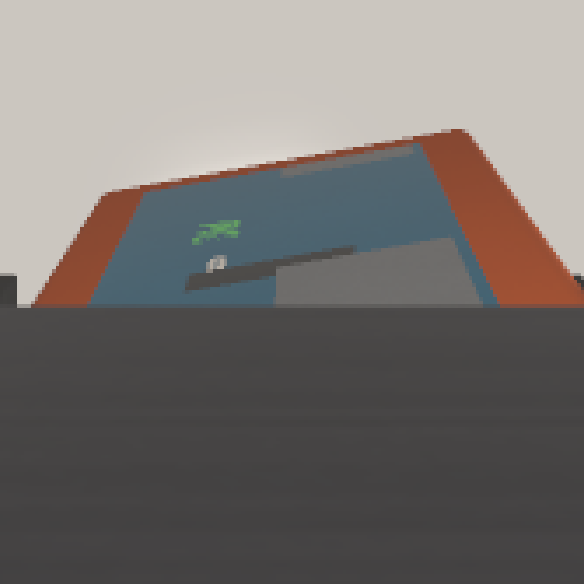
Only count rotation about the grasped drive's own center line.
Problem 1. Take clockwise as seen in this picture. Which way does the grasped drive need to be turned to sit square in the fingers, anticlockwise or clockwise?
Clockwise
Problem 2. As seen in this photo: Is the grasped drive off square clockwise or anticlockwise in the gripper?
Anticlockwise
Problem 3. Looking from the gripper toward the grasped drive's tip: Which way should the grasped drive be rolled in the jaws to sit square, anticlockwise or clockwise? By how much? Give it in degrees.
Clockwise, 10°
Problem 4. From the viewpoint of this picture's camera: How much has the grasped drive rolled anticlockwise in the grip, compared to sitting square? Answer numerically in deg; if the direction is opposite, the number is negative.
10
